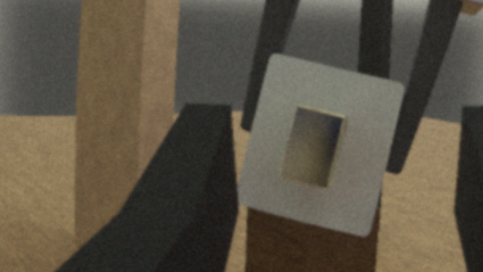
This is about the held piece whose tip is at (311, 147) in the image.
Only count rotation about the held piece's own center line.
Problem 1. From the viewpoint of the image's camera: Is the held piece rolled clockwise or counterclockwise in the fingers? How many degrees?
Counterclockwise, 2.5°
